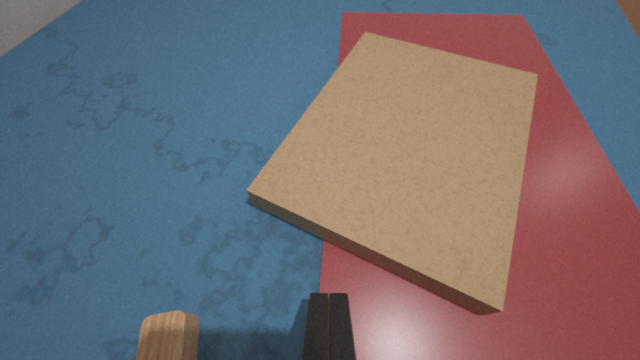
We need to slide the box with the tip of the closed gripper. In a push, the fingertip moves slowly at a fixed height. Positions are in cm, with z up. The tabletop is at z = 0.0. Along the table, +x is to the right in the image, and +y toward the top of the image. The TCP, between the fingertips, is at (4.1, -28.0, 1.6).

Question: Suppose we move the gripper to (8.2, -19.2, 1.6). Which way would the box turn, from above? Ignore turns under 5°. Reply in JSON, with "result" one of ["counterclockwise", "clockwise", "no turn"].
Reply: {"result": "no turn"}
